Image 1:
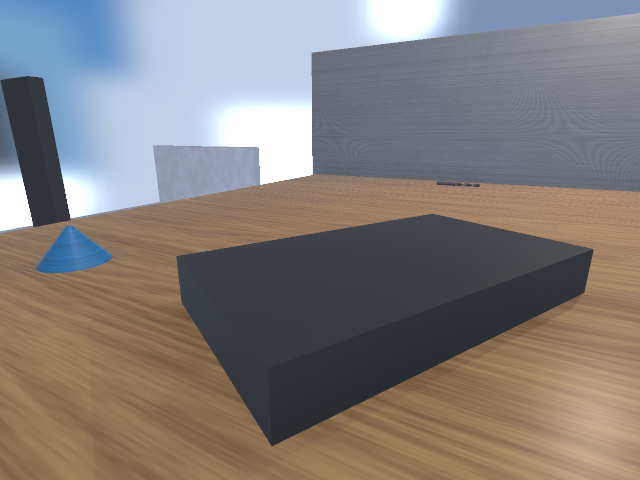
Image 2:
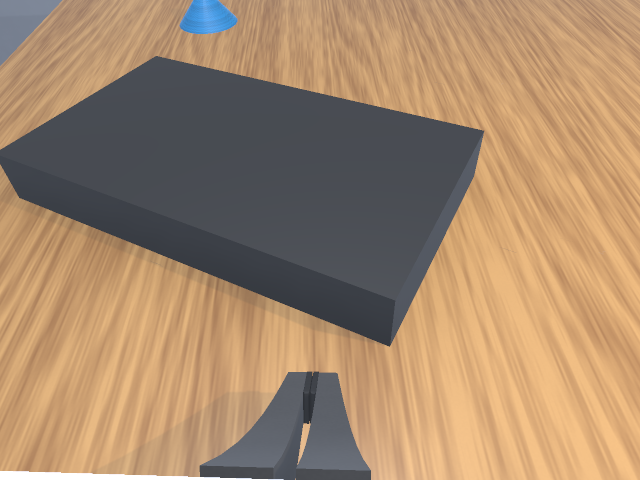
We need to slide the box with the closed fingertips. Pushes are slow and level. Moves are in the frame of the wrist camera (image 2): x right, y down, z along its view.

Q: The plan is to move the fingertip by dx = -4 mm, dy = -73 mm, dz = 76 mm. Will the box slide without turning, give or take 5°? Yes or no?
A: No
